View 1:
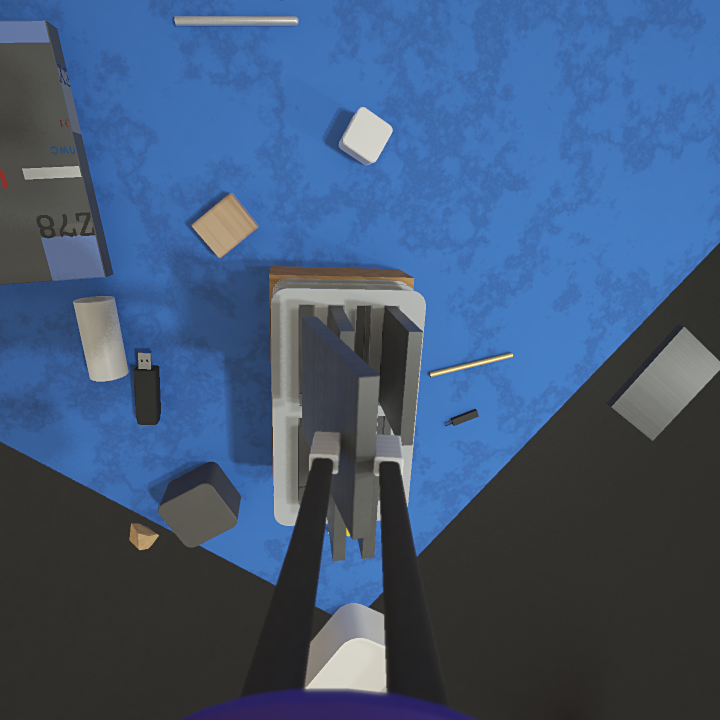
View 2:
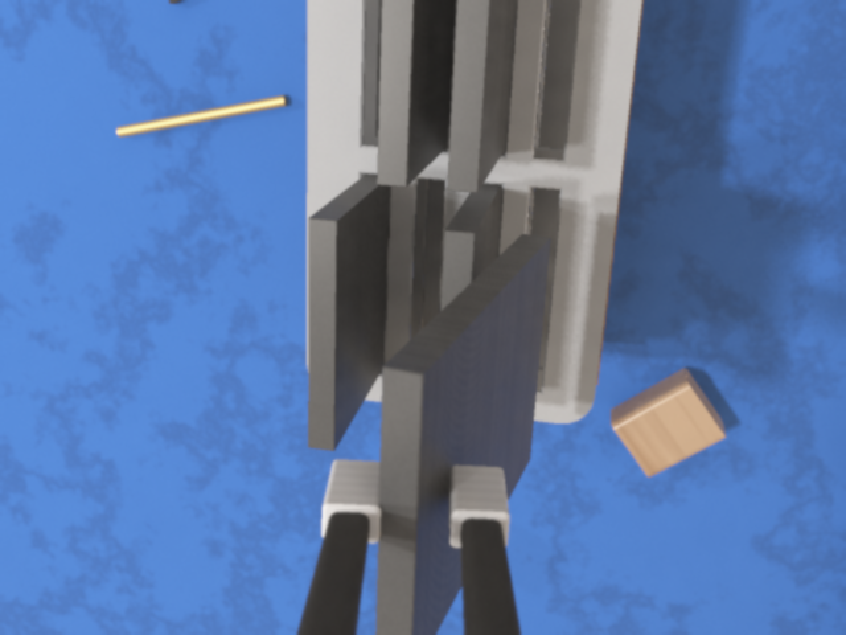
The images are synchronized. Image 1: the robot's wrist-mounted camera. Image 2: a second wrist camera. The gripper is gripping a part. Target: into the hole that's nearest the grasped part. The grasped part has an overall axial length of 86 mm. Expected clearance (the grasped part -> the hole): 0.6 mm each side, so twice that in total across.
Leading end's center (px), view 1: (308, 375)
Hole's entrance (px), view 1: (306, 357)
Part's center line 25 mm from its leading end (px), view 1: (320, 394)
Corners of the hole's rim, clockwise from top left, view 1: (299, 305), (314, 305), (313, 406), (299, 406)
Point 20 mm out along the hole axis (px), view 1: (308, 369)
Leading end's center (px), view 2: (526, 351)
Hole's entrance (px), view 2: (535, 294)
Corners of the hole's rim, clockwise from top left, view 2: (530, 187), (560, 189), (540, 393), (513, 389)
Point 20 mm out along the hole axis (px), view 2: (530, 317)
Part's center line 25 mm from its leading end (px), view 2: (498, 390)
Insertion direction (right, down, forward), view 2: [0.18, -0.33, 0.93]
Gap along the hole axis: 36.7 mm
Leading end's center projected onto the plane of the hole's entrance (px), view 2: (537, 304)
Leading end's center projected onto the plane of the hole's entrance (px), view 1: (305, 352)
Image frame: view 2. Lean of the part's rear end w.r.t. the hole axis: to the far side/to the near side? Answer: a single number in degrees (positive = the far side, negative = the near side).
2
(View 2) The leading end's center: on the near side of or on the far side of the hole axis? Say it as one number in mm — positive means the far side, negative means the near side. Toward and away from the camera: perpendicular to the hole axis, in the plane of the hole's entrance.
2.9
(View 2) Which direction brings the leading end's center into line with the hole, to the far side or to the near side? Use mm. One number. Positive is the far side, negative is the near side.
-2.9
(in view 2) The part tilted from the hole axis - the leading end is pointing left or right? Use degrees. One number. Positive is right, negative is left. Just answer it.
10
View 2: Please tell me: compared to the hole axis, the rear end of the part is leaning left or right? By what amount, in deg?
10° left
